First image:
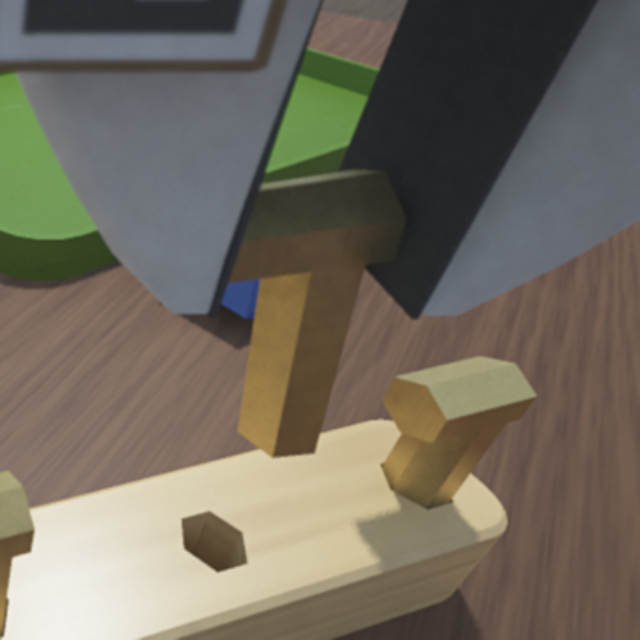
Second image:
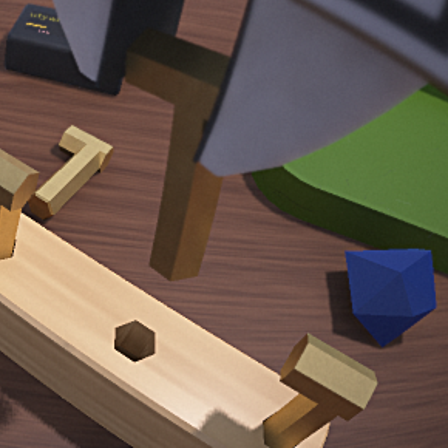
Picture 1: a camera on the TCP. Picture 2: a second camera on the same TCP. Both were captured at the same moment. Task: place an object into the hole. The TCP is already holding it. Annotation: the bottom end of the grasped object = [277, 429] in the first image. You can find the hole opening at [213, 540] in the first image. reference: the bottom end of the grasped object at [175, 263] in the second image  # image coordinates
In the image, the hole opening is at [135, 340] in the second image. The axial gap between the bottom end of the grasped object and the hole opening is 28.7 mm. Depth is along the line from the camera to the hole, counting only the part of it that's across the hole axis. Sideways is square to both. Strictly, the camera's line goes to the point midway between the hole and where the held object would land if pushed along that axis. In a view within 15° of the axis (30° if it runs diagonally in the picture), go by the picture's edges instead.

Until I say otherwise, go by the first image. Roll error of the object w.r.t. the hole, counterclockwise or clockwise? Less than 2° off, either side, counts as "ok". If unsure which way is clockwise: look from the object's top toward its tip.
Clockwise

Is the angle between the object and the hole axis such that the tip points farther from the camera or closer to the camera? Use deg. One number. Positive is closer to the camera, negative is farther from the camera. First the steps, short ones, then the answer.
If it were straight, the object would be seen about 47° from end-on
It's seen about 38° from end-on
Its top leans 47 - 38 = 9° closer to the camera, so its tip points farther from the camera
=> -9

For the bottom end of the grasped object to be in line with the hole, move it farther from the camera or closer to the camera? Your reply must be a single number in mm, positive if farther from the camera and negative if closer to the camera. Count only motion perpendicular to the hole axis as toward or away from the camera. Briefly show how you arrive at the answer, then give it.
The first image: tip at [277, 429], hole at [213, 540]
The second image: tip at [175, 263], hole at [135, 340]
Let g be the gap along the axis, d the offset away from the first image's camera, and s the offset to the right in the first image
s ≈ 1.6 mm
In the first image it looks 15.6 mm out along the axis: 0.61 g + 0.79 d - 0.01 s = 15.6
In the second image it looks -1.2 mm across the axis (right is positive): 0.83 d + 0.55 s = -1.2
Solving: g = 28.8 mm, d = -2.5 mm
=> 2.5

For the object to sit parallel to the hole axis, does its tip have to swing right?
No

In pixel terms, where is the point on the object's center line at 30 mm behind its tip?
[316, 240]

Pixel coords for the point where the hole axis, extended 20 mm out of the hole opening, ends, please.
[249, 454]

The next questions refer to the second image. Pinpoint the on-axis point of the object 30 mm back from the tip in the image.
[206, 100]

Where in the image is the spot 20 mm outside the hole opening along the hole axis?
[170, 286]

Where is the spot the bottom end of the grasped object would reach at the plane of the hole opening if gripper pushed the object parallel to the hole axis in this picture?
[124, 347]

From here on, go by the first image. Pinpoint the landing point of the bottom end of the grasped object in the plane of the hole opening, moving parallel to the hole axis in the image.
[219, 559]

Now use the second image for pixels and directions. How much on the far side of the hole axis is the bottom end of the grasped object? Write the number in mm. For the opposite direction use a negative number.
-2.8

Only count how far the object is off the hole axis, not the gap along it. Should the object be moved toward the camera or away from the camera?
away from the camera
